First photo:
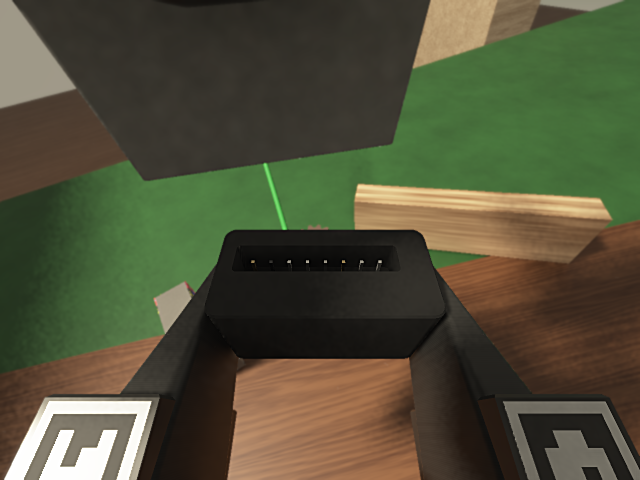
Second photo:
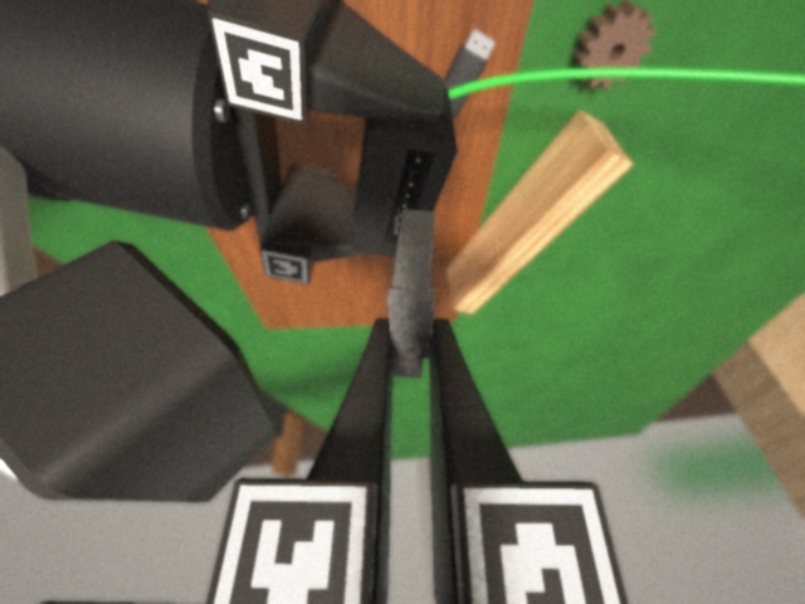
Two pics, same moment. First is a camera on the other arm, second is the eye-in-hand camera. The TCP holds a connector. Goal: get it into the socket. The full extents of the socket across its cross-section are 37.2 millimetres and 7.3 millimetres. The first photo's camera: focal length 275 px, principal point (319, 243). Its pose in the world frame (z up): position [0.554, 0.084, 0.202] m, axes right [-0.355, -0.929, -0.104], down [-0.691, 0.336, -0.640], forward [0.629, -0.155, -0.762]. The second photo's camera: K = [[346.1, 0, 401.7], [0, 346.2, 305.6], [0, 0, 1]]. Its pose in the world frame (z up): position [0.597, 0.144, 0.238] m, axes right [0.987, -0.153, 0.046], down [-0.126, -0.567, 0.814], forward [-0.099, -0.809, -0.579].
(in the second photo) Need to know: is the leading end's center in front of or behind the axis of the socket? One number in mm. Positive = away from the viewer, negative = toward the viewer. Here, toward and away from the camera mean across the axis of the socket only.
-6.1
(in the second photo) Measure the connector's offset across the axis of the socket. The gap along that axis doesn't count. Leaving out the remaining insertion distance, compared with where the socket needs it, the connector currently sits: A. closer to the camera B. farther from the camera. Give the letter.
A
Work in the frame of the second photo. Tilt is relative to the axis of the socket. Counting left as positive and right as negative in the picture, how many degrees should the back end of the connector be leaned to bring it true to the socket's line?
-7°
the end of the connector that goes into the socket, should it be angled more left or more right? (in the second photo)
left
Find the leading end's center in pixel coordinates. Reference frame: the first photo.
(272, 148)
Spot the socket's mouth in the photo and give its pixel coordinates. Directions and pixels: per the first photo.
(316, 258)
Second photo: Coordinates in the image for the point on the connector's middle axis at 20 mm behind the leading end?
(409, 337)
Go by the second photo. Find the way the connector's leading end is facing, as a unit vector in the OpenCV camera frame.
[0.10, -0.85, 0.51]
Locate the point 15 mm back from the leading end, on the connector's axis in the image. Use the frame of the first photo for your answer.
(252, 31)
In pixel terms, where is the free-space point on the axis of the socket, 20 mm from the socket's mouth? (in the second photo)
(407, 257)
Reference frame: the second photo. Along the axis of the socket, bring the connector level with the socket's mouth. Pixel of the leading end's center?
(412, 188)
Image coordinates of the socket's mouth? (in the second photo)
(406, 204)
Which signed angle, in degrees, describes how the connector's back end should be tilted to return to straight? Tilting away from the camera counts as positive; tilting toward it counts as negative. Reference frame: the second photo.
+2°
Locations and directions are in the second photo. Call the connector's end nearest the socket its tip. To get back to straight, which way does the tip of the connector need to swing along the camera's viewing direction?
Toward the camera
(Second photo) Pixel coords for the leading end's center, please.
(416, 265)
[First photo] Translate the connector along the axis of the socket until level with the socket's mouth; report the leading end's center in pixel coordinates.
(288, 256)
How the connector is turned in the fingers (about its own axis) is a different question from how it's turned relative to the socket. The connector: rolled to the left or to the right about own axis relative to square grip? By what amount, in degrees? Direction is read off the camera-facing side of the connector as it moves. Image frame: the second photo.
0 degrees
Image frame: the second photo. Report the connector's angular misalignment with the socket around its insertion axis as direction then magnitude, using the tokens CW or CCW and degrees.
CCW 13
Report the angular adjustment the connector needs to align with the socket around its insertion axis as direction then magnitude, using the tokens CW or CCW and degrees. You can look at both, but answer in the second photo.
CW 13
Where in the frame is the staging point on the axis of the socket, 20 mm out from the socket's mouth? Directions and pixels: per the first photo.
(315, 188)
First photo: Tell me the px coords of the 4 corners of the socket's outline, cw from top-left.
(237, 245), (395, 245), (401, 271), (231, 271)
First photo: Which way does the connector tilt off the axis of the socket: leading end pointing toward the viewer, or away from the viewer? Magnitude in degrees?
away, 7 degrees
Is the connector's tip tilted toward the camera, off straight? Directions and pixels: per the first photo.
No.
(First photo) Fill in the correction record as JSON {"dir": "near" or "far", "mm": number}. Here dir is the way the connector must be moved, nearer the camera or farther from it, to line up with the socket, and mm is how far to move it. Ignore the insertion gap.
{"dir": "near", "mm": 1.2}
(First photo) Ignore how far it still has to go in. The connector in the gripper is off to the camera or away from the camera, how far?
Away from the camera, 1.2 mm.
